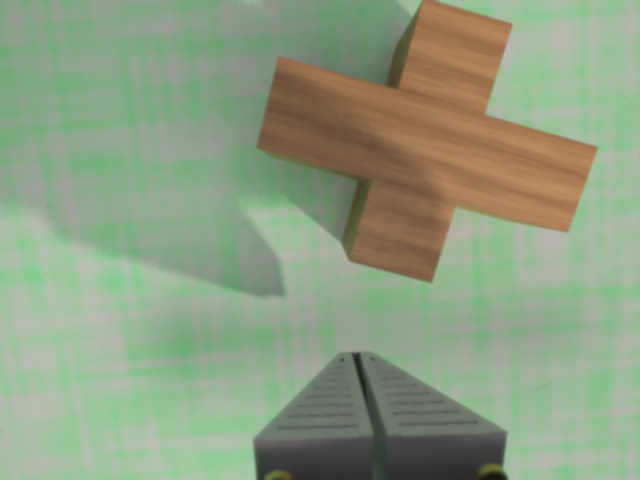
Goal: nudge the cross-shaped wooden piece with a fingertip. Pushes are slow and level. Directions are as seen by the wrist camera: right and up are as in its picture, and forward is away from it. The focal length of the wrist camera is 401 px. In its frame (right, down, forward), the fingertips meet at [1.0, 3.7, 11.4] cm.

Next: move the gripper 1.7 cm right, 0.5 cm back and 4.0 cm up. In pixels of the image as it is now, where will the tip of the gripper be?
[417, 228]

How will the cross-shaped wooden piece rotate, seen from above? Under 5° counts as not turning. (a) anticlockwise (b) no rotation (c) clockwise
a

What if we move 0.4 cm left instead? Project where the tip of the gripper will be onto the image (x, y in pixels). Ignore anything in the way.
[340, 369]
